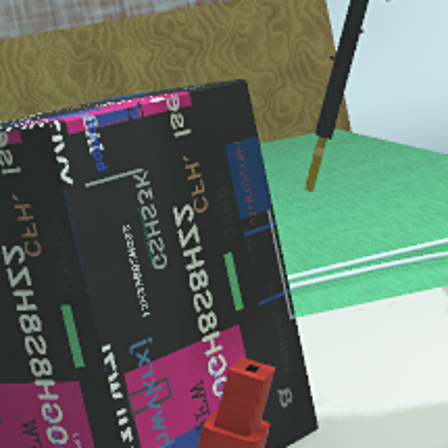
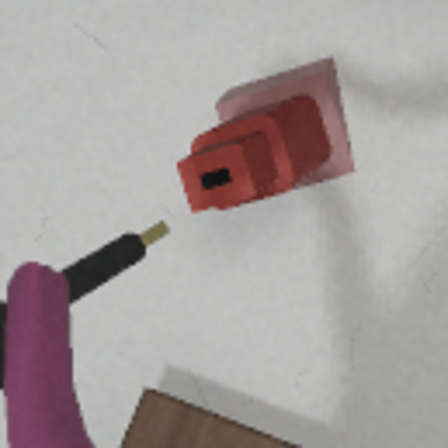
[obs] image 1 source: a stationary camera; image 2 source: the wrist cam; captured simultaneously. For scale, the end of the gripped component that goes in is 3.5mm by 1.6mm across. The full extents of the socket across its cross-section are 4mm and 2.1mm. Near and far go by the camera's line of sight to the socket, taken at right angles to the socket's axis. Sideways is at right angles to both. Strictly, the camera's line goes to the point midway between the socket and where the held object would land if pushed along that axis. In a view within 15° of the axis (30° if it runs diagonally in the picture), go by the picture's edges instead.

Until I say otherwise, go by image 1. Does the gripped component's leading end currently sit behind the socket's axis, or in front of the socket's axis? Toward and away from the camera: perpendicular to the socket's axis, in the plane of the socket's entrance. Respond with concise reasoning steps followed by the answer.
Image 1: tip at (308, 189), socket at (252, 368)
Image 2: tip at (154, 233), socket at (215, 178)
Let g be the gap along the axis, d the offset away from image 1's camera, and s the offset to the right in image 1
s ≈ 1.6 mm
In image 1 it looks 36.7 mm out along the axis: 0.94 g + 0.33 d = 36.7
In image 2 it looks 8.6 mm out along the axis: 0.34 g - 0.94 d + 0.04 s = 8.6
Solving: g = 37.5 mm, d = 4.5 mm
=> behind
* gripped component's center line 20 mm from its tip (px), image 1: (334, 92)
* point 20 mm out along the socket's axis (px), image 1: (277, 275)
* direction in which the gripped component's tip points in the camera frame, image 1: [-0.29, 0.93, 0.23]
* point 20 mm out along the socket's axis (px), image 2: (166, 207)
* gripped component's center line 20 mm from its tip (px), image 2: (85, 275)
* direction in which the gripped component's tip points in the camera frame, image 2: [0.42, -0.02, 0.91]
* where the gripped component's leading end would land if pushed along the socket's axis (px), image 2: (249, 174)
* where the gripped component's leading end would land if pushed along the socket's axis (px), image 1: (262, 363)
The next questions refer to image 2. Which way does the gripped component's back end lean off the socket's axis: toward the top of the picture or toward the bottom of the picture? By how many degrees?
0 degrees
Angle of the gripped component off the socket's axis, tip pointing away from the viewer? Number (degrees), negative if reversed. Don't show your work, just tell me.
0
